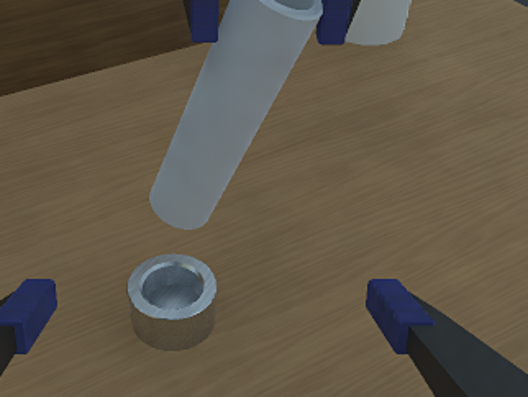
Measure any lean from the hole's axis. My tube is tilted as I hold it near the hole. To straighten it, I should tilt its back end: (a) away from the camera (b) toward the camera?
a
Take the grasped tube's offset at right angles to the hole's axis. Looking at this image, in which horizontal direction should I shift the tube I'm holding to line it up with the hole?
To the left.
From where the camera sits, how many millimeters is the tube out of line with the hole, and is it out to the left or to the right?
5.0 mm, to the right
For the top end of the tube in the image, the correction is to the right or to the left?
left
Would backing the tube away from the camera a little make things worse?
Yes
